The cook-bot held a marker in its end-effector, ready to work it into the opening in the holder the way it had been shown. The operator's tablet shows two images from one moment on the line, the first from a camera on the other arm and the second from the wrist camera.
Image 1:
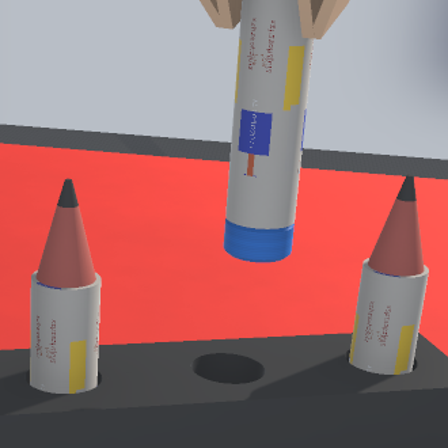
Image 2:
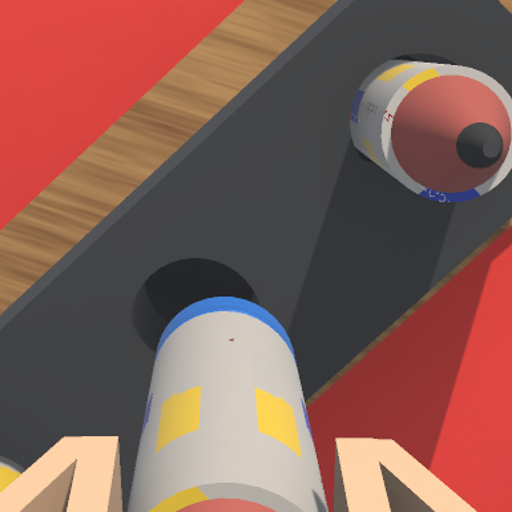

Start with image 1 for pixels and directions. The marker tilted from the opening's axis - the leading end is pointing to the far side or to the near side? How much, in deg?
Far side, 1 degree
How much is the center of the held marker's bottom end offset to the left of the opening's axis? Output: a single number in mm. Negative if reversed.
-5
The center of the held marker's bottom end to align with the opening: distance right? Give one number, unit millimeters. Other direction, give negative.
-5
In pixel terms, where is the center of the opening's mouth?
(228, 368)
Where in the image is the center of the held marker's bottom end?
(257, 252)
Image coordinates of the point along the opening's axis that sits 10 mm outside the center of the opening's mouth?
(231, 333)
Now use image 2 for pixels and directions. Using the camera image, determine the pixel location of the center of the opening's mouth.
(196, 323)
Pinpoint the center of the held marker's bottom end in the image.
(224, 363)
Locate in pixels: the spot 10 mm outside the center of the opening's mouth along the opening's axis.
(195, 338)
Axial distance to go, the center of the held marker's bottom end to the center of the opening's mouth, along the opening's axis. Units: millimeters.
33 mm
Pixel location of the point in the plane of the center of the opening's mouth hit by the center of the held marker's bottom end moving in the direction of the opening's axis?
(223, 310)
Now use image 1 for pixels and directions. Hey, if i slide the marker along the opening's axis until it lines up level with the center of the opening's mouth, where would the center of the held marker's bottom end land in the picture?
(245, 369)
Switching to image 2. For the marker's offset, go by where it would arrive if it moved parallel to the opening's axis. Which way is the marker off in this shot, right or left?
It's off to the right.
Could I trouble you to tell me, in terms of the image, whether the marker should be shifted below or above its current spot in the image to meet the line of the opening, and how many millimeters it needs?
Below, 2 mm
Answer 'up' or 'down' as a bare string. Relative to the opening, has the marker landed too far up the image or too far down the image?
up
